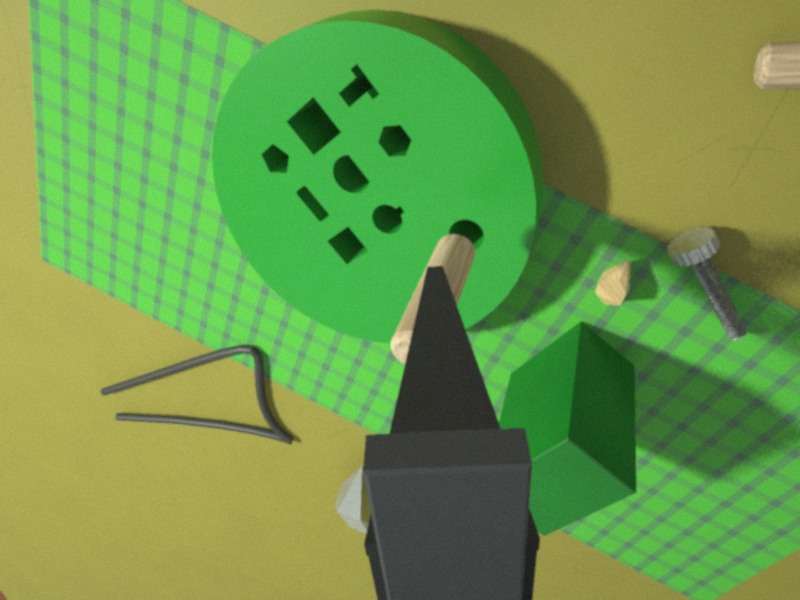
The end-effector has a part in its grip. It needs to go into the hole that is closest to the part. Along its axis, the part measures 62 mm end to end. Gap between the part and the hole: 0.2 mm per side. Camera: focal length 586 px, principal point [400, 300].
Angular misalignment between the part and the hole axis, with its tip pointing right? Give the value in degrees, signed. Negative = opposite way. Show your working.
Tip at [456, 248]
10 mm back along its center line: [451, 262]
If it were straight, that would be at [450, 261]
The difference has a component of 0.9 px right
At about 2.69 px/mm, that's 0.9 / 2.69 = 0.3 mm
Its tail end leans asin(0.3 / 10) = 2° that way, so its tip points left
So: -2
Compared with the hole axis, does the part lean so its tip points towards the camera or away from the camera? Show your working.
If it were straight, the part would be seen about 31° from end-on
It's seen about 34° from end-on
Its tail end leans 34 - 31 = 3° away from the camera, so its tip points towards the camera
So: Towards
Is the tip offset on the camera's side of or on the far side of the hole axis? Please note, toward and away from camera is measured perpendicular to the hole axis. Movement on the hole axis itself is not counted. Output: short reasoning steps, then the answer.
Tip at [456, 248], hole at [466, 235]
Gap along the axis ≈ 28.0 mm
Pushed straight in, it lands at [472, 217]
Its miss has a component of 18.6 px towards the camera
Scale that way ≈ 2.08 px/mm
Offset = 18.6 / 2.08 = 8.9 mm
So: Camera's side
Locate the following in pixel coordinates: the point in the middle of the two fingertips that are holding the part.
[436, 296]
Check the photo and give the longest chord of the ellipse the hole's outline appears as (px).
36 px
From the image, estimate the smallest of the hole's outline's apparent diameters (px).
31 px
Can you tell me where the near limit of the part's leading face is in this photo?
[462, 237]
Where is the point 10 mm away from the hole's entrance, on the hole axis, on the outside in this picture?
[461, 246]
